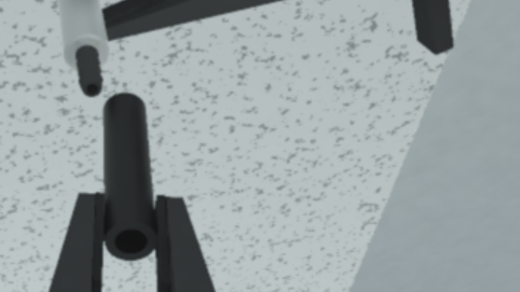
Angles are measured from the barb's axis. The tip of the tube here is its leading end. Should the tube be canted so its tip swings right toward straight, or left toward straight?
Left

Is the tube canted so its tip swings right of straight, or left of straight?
Right

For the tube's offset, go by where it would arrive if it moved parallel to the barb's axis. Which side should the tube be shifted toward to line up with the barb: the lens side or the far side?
the lens side

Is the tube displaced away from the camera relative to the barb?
Yes

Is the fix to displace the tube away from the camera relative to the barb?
No

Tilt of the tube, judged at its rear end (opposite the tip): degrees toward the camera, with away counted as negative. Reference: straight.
2°

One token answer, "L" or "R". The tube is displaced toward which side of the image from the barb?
R

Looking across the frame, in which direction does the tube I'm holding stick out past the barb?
To the right.
